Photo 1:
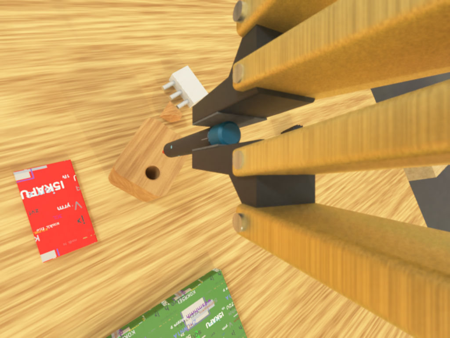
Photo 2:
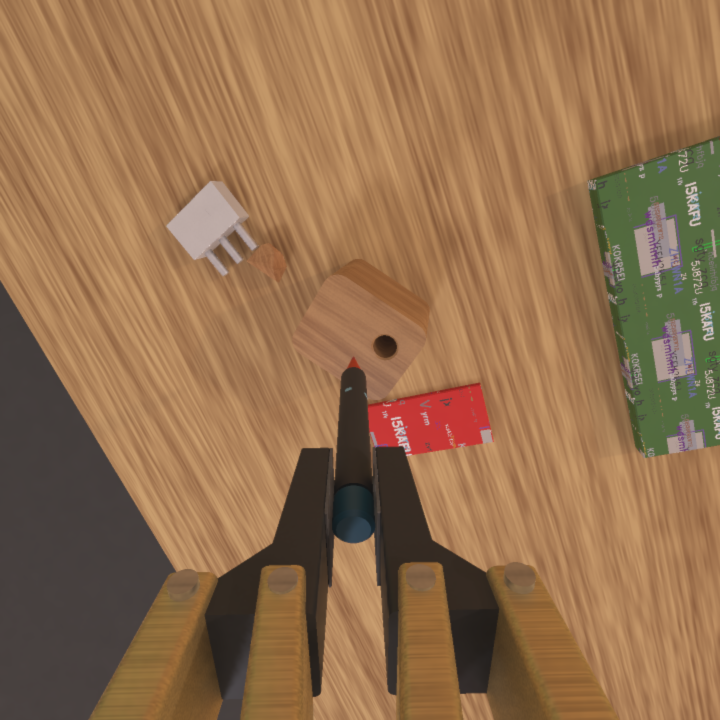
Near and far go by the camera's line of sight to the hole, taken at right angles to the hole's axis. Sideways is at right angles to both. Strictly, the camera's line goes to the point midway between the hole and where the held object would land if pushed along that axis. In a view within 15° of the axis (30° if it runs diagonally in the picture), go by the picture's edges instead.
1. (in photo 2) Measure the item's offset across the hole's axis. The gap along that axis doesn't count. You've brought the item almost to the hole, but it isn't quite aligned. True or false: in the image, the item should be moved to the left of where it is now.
False

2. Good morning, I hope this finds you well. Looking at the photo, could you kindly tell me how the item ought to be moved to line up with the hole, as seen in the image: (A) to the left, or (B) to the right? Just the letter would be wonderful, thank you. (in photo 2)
B

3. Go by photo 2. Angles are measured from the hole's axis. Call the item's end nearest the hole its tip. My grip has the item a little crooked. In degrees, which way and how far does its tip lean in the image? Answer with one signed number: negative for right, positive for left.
11°

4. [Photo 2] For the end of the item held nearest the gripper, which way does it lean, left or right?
right
